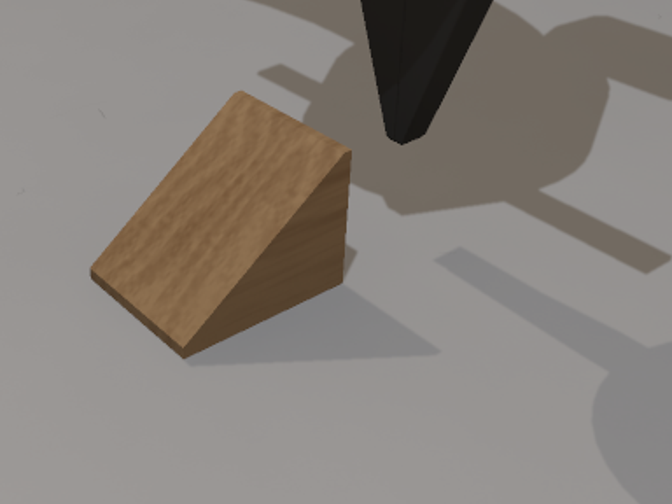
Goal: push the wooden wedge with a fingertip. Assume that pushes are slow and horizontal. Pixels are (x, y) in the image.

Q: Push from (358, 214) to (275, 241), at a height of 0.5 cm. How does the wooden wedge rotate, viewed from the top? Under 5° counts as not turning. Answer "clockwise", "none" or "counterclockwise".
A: none
